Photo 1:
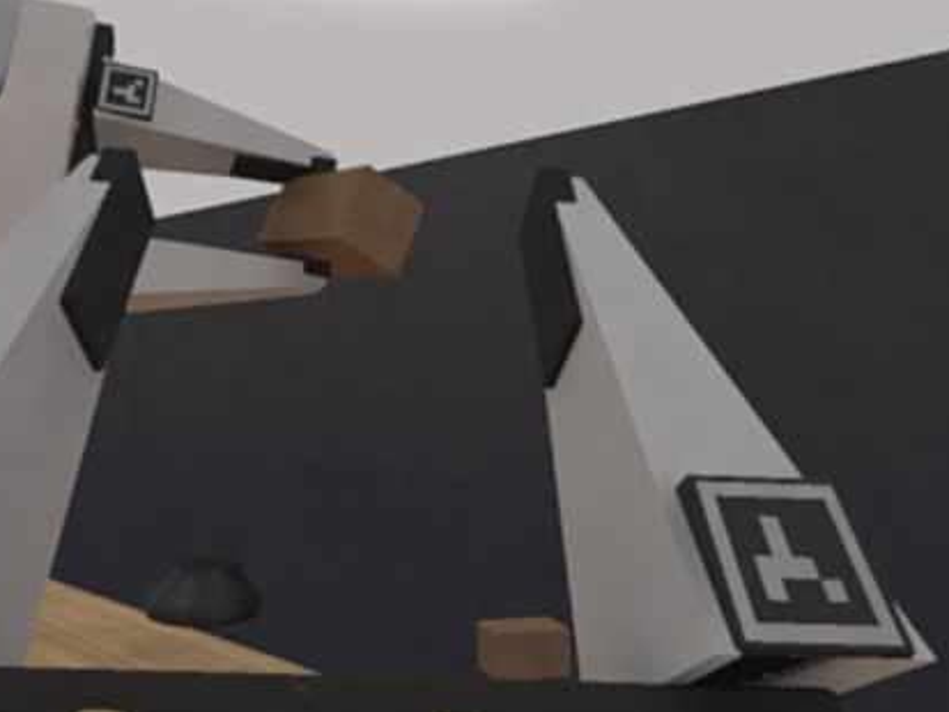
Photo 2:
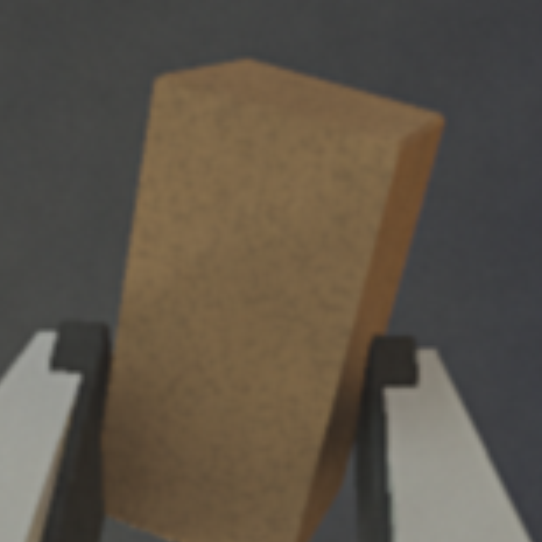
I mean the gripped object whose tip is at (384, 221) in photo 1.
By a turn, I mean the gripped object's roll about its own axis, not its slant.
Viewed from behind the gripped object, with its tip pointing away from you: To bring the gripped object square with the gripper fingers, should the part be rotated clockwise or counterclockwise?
Clockwise
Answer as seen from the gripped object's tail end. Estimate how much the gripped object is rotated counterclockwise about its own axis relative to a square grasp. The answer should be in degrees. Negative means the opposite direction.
17
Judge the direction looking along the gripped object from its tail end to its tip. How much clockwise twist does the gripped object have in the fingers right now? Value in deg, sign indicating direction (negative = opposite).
-17
